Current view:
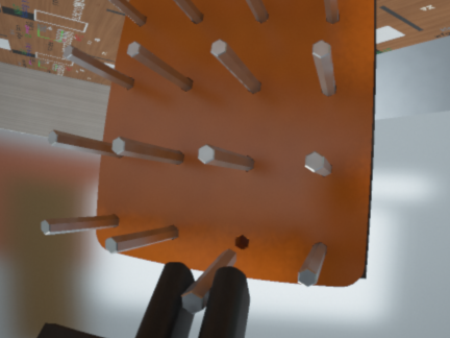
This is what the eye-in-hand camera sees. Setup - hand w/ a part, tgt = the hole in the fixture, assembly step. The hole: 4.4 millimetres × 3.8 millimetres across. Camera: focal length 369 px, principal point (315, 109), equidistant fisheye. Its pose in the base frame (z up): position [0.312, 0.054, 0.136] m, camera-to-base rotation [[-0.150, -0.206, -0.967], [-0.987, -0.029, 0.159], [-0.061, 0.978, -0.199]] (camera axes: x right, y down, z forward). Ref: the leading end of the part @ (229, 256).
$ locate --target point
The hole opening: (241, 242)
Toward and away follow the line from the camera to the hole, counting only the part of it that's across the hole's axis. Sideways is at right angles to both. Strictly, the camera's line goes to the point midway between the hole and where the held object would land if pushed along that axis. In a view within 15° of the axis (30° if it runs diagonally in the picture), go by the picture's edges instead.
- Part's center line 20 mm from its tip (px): (212, 277)
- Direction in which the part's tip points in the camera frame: [-0.07, 0.18, 0.98]
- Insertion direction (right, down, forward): [0.08, 0.20, 0.98]
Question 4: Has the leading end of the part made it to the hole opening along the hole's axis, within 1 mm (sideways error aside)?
No
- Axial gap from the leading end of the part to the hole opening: 12.7 mm
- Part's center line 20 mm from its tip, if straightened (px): (198, 273)
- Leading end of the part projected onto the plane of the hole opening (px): (243, 248)
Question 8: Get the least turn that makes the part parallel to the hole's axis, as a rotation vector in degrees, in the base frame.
[0, 1, 9]
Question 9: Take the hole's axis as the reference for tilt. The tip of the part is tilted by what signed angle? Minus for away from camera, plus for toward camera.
-6.7°
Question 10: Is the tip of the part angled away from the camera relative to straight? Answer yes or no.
yes
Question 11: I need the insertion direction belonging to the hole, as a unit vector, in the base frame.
[-1.00, 0.07, 0.00]
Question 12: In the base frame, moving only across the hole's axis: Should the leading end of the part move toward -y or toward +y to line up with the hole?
+y
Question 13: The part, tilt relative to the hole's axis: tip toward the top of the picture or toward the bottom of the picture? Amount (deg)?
Up, 5.4°
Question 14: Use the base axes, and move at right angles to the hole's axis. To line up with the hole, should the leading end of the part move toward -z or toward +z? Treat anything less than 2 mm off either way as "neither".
neither
